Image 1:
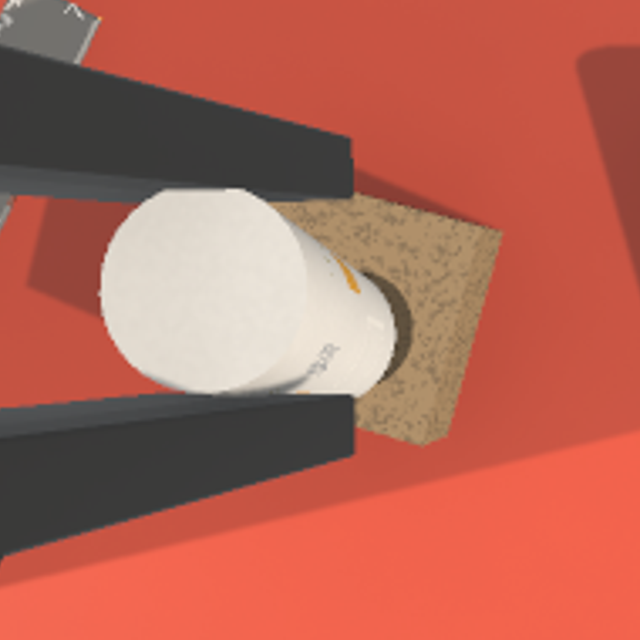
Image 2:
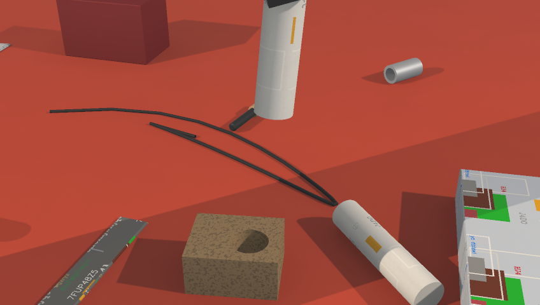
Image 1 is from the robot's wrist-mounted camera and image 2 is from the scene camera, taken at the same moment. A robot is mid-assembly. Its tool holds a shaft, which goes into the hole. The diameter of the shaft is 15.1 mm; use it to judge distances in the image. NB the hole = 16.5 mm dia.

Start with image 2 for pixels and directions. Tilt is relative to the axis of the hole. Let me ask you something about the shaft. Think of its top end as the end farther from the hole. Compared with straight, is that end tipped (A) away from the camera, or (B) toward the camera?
A

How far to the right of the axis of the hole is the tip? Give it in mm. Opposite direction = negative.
10.4

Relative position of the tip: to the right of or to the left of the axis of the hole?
right

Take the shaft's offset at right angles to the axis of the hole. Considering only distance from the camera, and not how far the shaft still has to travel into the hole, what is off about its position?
It is too far from the camera

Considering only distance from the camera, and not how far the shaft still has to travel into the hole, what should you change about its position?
Move it closer to the camera

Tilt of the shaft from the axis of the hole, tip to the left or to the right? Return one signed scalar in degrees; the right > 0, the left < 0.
-6

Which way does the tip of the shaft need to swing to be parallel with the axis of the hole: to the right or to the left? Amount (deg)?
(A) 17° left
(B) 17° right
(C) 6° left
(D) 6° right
D
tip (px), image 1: (324, 334)
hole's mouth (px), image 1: (355, 329)
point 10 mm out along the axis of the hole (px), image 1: (339, 330)
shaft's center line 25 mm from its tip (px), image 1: (289, 321)
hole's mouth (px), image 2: (249, 241)
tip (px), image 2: (273, 112)
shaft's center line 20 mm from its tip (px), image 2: (278, 62)
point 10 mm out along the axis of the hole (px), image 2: (249, 222)
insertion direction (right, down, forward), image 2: [0.00, 0.87, 0.50]
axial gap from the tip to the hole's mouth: 60.2 mm
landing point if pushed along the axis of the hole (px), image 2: (273, 237)
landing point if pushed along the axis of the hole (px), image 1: (429, 325)
